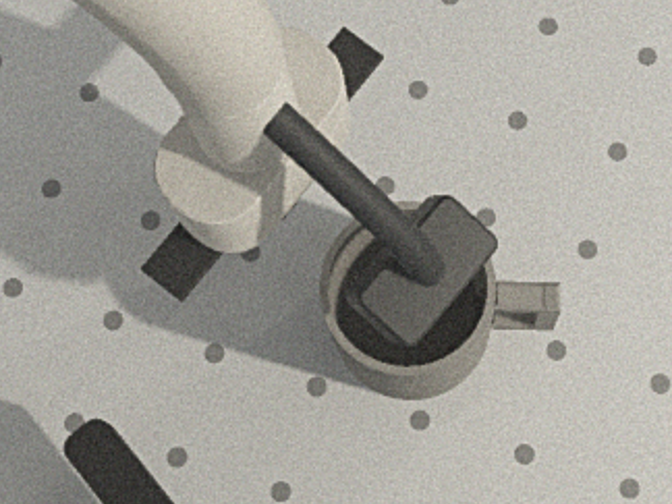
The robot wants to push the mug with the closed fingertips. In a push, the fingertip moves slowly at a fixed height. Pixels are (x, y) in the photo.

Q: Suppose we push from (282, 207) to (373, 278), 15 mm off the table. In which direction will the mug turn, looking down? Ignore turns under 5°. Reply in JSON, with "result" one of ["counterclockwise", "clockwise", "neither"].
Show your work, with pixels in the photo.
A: In the photo, it goes mostly right.
The center of mass is at (424, 307). Projected to the push's height, it's at (424, 316).
The push's line passes through the center of mass.
Pushing right, through the center of mass, slides it with almost no turn.
Answer: {"result": "neither"}
